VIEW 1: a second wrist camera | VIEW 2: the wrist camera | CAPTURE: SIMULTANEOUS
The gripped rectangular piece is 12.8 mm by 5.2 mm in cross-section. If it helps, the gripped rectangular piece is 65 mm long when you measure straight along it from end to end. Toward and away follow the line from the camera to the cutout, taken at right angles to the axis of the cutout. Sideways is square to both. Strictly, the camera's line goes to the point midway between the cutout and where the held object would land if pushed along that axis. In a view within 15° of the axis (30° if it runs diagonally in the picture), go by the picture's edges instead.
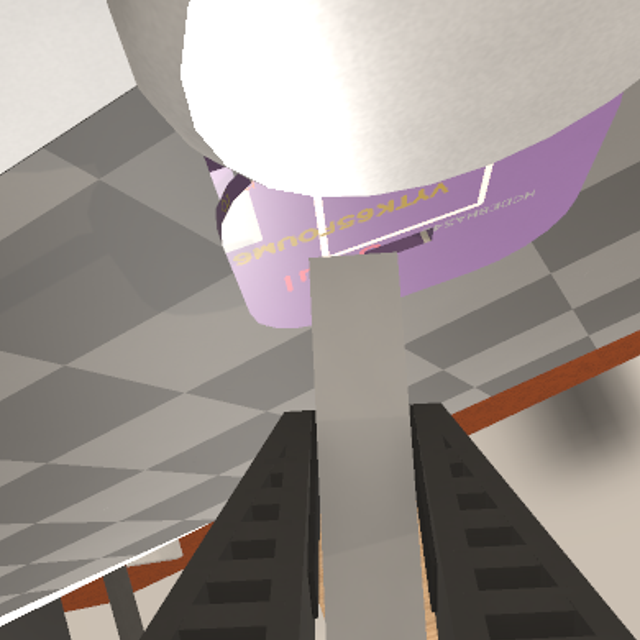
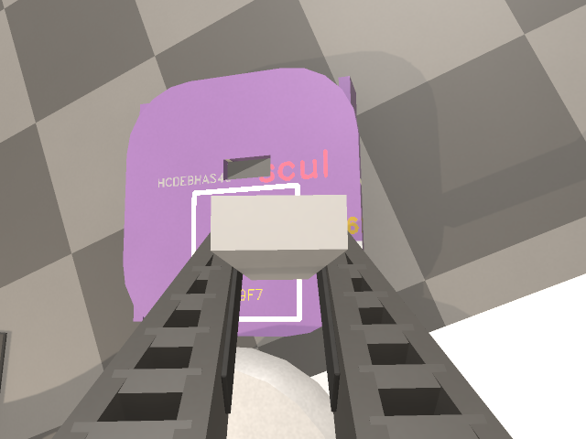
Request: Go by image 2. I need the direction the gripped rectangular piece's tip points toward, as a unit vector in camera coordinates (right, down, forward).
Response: [-0.02, 0.16, 0.99]
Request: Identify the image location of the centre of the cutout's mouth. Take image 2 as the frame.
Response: [246, 167]
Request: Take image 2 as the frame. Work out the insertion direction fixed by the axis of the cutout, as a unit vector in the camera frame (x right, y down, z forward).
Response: [0.27, 0.13, 0.95]
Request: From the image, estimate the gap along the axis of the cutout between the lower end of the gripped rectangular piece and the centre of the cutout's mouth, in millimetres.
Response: 11.5 mm
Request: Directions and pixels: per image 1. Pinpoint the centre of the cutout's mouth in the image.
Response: [398, 246]
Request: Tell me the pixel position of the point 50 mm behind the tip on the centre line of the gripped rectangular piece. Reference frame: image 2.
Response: [279, 241]
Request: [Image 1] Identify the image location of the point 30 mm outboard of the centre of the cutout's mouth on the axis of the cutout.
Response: [462, 395]
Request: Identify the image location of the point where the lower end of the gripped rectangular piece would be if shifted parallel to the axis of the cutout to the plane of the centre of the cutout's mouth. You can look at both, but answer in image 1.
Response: [327, 196]
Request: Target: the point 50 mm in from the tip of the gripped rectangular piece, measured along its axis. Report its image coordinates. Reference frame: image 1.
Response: [374, 615]
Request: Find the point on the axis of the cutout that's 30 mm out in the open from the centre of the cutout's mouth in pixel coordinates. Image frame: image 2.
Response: [193, 131]
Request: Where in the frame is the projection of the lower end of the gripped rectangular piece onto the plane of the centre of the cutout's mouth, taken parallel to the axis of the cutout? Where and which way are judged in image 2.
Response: [293, 270]
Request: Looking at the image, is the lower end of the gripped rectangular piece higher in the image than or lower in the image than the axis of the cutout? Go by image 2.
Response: lower
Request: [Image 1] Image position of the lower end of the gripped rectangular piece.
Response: [353, 261]
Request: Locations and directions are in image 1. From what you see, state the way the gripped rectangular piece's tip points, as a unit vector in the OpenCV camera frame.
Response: [-0.05, -0.96, 0.28]
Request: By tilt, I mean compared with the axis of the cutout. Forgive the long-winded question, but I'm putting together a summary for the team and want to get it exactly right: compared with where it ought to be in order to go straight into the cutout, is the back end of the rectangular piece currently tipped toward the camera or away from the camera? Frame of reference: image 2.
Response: Toward
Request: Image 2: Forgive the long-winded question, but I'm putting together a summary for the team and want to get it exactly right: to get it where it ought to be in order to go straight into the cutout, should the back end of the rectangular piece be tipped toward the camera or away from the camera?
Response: Away
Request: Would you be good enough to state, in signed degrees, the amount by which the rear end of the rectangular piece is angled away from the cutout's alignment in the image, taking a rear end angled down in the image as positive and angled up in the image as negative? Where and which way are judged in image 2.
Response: -8°
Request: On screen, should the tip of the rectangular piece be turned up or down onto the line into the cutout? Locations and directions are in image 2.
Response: up
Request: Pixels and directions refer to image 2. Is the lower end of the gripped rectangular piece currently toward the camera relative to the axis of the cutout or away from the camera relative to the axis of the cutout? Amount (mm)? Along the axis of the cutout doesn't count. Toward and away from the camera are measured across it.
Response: toward, 23.2 mm
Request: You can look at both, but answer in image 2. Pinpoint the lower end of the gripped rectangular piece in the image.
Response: [279, 268]
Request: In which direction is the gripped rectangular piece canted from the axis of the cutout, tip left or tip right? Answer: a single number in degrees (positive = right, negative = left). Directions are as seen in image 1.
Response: 17
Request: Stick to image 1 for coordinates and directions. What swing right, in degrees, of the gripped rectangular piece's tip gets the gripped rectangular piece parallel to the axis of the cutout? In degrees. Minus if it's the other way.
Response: -17
